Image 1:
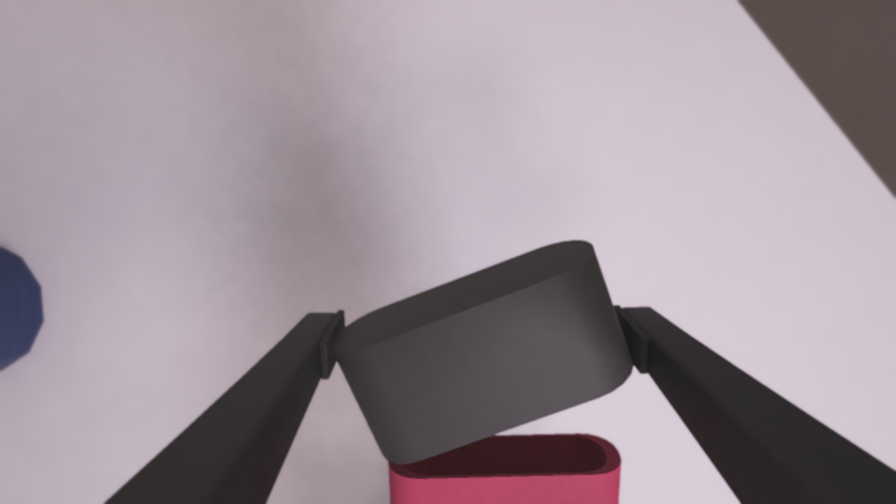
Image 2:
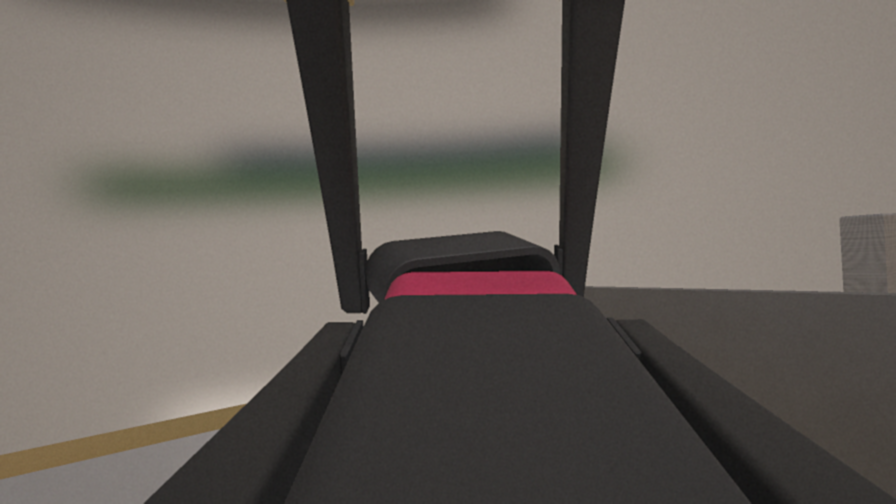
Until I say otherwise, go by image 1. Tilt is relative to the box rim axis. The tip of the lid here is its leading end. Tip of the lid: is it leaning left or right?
Right.

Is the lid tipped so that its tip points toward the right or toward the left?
Its tip points toward the right.

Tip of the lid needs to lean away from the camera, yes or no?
No

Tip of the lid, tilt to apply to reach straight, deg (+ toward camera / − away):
2.7°
